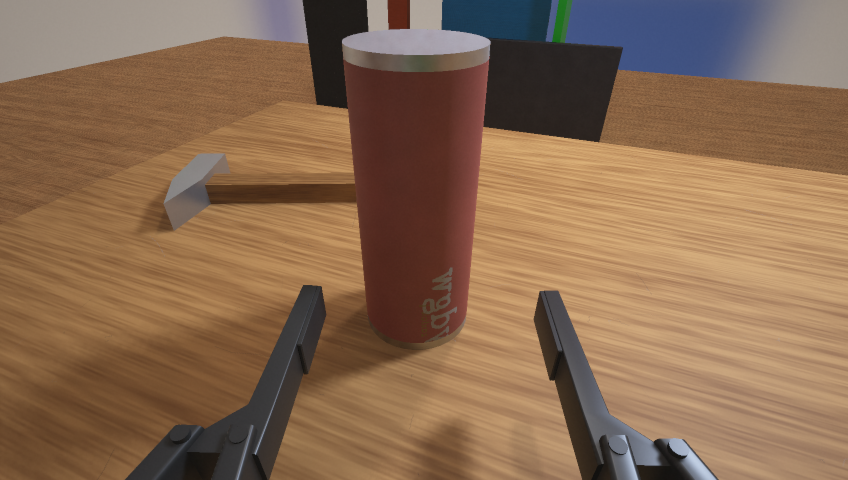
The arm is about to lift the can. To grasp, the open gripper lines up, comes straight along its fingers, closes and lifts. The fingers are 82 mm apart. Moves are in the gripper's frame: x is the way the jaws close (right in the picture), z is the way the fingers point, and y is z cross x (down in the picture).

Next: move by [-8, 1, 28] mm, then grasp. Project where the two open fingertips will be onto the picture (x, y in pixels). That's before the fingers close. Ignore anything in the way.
[320, 259] and [505, 263]

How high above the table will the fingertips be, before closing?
47 mm

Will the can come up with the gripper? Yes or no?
No

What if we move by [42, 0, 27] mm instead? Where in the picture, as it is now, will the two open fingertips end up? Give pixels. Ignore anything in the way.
[433, 259] and [620, 263]

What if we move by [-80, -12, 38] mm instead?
[163, 217] and [345, 221]
